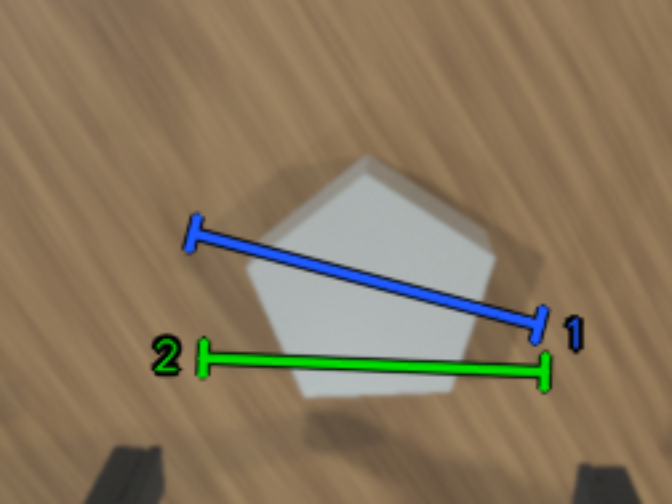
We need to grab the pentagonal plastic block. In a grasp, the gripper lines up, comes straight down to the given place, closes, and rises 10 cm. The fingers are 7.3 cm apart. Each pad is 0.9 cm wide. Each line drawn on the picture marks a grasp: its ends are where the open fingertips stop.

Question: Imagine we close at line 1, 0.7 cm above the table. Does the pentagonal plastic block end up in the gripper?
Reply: Yes
